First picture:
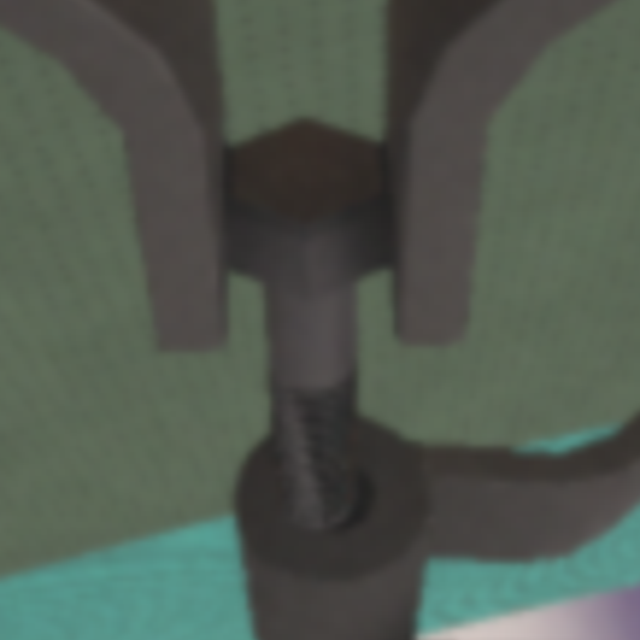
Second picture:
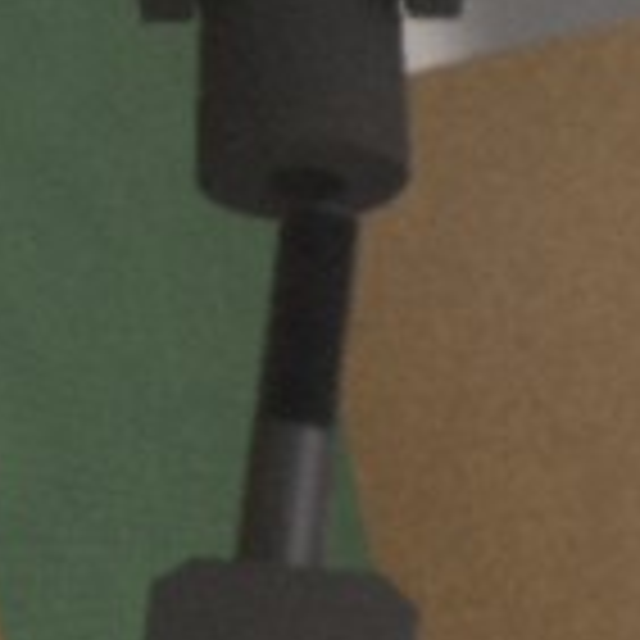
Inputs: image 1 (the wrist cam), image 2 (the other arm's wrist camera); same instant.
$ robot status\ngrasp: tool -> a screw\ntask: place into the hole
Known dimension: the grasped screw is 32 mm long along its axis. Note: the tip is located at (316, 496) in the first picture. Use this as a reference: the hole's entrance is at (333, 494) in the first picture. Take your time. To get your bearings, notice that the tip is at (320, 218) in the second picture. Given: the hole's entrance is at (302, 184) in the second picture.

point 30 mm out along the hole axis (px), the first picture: (330, 248)
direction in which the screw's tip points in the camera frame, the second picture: [0.12, -0.97, 0.20]
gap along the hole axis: 2.0 mm
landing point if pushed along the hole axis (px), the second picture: (320, 191)
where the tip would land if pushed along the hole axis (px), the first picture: (316, 509)
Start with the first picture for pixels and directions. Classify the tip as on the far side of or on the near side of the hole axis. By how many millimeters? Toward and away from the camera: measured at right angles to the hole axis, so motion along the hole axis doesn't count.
near side, 1.3 mm
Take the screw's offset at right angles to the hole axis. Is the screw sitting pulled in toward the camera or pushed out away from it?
Pulled in toward the camera, 1.3 mm.
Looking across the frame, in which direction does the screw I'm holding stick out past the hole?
To the left.
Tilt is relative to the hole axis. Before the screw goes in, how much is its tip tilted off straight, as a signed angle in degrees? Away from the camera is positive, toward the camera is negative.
-8°
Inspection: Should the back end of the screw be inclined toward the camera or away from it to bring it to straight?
The back end should be inclined 8° toward the camera.
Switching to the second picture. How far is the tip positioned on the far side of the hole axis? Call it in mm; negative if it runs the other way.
1.3
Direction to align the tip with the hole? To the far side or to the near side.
near side
